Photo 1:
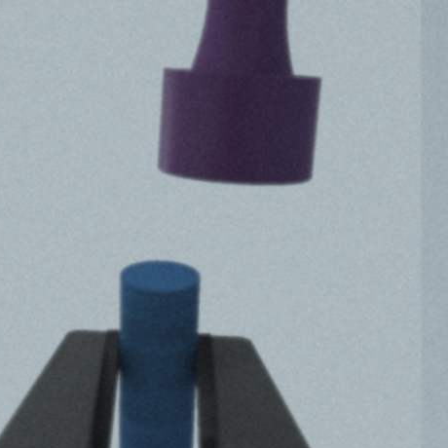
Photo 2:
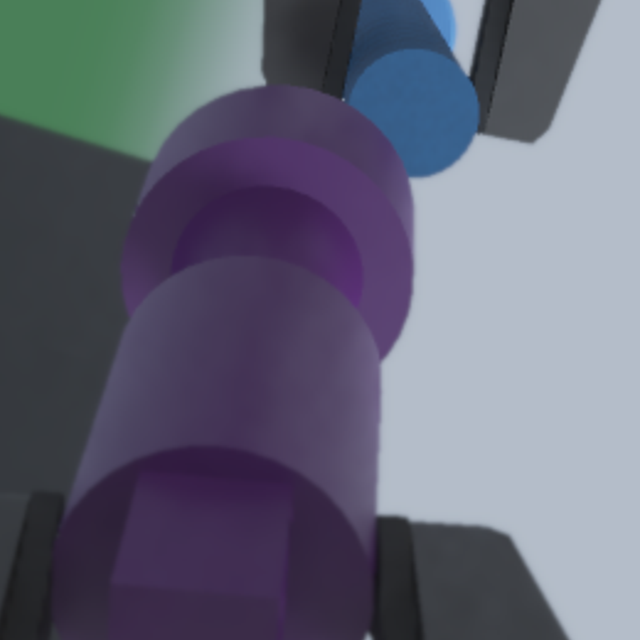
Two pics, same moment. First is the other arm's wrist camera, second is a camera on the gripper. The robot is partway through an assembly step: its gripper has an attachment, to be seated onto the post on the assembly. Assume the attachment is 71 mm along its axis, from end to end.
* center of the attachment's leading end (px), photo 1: (234, 173)
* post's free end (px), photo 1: (160, 275)
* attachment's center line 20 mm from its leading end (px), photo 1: (246, 20)
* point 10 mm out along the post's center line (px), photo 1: (161, 202)
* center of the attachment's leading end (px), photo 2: (278, 214)
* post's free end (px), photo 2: (413, 114)
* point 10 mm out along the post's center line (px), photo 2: (421, 134)
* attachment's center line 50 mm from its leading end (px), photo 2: (224, 513)
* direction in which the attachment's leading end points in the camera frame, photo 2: [0.08, -0.34, 0.94]
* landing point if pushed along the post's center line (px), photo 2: (277, 186)
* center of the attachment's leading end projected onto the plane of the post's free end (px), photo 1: (229, 255)
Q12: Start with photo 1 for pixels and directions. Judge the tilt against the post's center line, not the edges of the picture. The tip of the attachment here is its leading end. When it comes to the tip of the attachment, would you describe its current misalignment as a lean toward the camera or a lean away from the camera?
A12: Toward
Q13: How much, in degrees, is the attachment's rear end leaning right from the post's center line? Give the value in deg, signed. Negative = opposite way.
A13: 2
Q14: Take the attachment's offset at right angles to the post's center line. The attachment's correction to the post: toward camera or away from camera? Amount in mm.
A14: Toward camera, 8 mm.
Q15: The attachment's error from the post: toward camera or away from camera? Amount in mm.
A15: Away from camera, 8 mm.
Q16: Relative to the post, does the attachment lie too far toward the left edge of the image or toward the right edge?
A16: It lies too far toward the right edge.
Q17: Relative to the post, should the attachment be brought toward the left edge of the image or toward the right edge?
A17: It should be brought toward the left edge.
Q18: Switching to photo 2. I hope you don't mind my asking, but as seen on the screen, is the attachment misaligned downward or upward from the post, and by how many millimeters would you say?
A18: Downward, 6 mm
